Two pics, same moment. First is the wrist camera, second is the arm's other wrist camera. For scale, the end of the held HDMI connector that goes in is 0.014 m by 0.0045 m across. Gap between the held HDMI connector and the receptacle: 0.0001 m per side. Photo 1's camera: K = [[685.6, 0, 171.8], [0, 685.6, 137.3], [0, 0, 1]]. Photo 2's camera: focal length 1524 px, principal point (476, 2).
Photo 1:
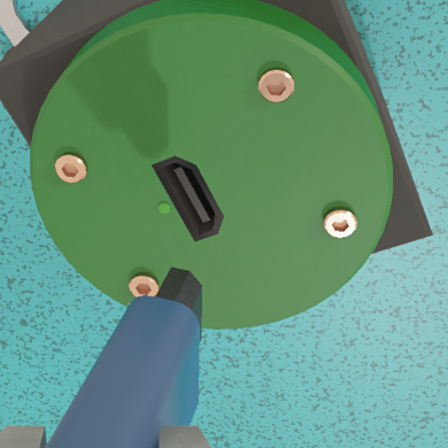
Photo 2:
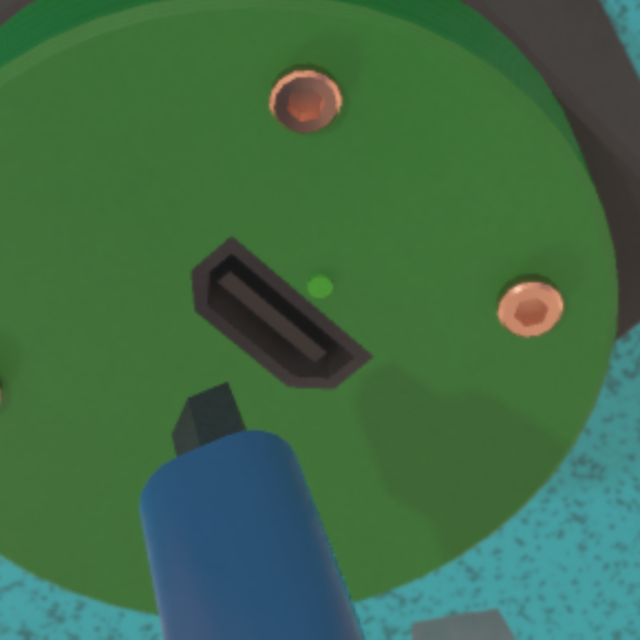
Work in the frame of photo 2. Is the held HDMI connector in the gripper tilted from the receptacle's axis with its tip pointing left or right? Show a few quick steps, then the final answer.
Tip at (227, 476)
10 mm back along its center line: (255, 574)
If it were straight, that would be at (223, 589)
The difference has a component of 31.2 px right
At about 16.91 px/mm, that's 31.2 / 16.91 = 1.8 mm
Its tail end leans asin(1.8 / 10) = 10° that way, so its tip points left
Answer: left

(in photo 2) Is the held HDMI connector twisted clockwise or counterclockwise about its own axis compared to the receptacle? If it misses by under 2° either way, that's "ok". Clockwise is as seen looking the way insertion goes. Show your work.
Across its tip, its midline runs from (195, 490) to (260, 462)
Matched to the receptacle, that would run from (203, 500) to (251, 452)
So it's rolled about 27° clockwise
Answer: clockwise

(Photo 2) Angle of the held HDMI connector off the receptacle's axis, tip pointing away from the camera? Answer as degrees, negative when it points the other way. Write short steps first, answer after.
If it were straight, the held HDMI connector would be seen about 40° from end-on
It's seen about 36° from end-on
Its tail end leans 40 - 36 = 4° closer to the camera, so its tip points farther from the camera
Answer: 4

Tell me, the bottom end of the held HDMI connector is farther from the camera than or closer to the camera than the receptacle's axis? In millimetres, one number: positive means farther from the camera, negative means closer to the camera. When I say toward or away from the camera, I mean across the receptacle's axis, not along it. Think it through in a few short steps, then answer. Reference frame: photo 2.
Photo 2: tip at (227, 476), receptacle at (273, 323)
Photo 1: tip at (187, 308), receptacle at (191, 197)
Let g be the gap along the axis, d the offset away from photo 2's camera, and s the offset to the right in photo 2
s ≈ -3.1 mm
In photo 2 it looks 9.7 mm out along the axis: 0.57 g + 0.82 d + 0.02 s = 9.7
In photo 1 it looks 15.4 mm out along the axis: 0.53 g - 0.84 d - 0.13 s = 15.4
Solving: g = 22.4 mm, d = -3.7 mm
Answer: -3.7
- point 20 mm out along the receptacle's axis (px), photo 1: (176, 271)
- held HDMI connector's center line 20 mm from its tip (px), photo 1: (134, 419)
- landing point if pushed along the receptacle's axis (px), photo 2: (234, 285)
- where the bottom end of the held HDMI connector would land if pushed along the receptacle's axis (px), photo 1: (202, 220)
